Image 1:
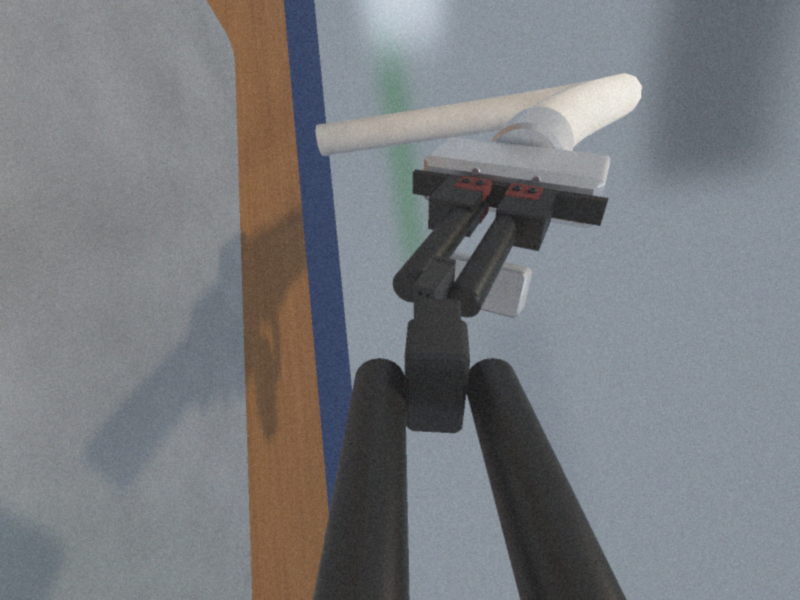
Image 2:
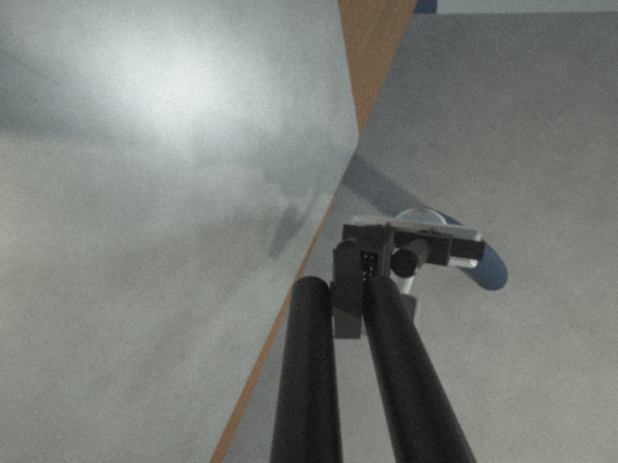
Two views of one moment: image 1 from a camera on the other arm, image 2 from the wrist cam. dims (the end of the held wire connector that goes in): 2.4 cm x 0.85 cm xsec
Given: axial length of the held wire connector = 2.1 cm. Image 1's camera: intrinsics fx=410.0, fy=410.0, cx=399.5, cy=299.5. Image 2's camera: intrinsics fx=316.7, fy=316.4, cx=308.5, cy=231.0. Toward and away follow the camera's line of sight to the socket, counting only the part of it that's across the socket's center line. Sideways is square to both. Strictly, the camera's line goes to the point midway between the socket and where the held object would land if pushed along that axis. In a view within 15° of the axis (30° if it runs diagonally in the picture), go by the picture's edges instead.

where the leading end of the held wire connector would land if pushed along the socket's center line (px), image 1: [421, 362]
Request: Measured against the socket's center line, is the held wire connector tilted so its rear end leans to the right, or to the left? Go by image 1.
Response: right
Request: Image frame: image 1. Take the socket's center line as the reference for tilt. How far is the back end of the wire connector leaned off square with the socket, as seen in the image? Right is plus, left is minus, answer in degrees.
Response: 21.1°
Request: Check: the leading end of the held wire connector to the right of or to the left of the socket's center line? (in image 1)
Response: left
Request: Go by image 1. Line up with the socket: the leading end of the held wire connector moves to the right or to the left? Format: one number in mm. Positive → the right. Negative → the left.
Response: 4.3
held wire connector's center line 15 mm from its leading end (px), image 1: [438, 291]
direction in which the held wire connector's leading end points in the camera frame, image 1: [-0.43, 0.56, -0.71]
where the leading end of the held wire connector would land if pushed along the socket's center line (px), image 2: [358, 250]
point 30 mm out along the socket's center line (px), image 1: [436, 279]
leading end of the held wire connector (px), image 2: [343, 276]
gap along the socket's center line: 24.8 mm
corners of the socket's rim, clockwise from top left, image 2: [358, 250], [378, 253], [375, 300], [356, 296]
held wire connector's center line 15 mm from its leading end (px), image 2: [347, 298]
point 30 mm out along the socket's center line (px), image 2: [349, 312]
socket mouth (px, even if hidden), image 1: [436, 335]
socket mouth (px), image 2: [367, 275]
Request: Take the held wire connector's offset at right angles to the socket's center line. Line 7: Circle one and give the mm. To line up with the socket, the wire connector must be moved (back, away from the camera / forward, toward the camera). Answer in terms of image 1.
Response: Forward, toward the camera, 12.0 mm
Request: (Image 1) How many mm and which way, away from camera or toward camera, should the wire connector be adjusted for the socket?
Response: 12.0 mm toward the camera.
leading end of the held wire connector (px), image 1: [423, 313]
